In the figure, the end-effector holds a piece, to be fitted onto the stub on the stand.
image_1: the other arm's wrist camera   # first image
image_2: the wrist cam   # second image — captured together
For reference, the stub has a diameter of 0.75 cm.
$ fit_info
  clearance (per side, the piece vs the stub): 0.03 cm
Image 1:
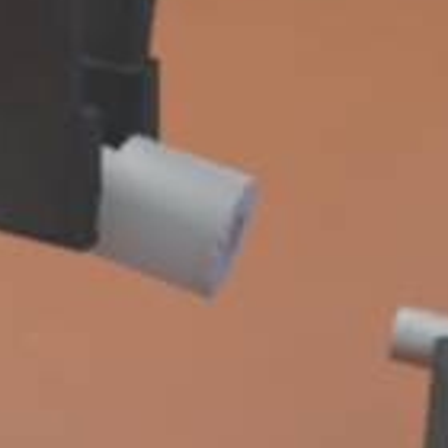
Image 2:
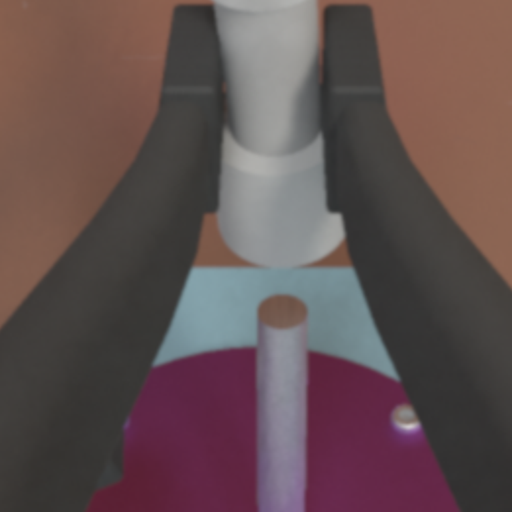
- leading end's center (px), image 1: (233, 239)
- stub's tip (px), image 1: (396, 332)
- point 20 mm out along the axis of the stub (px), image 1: (257, 297)
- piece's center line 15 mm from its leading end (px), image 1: (132, 201)
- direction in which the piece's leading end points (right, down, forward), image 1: [0.92, 0.36, -0.16]
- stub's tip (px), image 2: (282, 311)
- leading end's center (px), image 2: (284, 216)
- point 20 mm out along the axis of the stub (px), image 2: (282, 202)
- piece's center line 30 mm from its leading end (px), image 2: (269, 44)
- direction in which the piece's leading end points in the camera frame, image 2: [0.06, 0.77, 0.64]
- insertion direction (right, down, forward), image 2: [0.00, 0.87, 0.49]
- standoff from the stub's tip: 23.9 mm
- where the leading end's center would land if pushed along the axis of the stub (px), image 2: (283, 351)
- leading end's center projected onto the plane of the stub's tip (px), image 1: (404, 281)
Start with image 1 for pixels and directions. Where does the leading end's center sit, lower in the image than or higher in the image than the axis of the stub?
higher
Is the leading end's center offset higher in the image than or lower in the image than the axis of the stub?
higher
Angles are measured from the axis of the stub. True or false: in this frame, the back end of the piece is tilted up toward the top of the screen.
True
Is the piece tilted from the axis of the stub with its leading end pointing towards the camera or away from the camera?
away
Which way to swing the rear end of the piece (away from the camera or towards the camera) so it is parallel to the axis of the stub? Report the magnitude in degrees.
away, 9.0 degrees
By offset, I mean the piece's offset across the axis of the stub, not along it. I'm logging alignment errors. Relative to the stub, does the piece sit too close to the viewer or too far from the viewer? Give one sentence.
It sits too close to the viewer.
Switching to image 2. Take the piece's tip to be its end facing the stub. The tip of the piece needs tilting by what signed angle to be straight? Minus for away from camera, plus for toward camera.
+10.8°
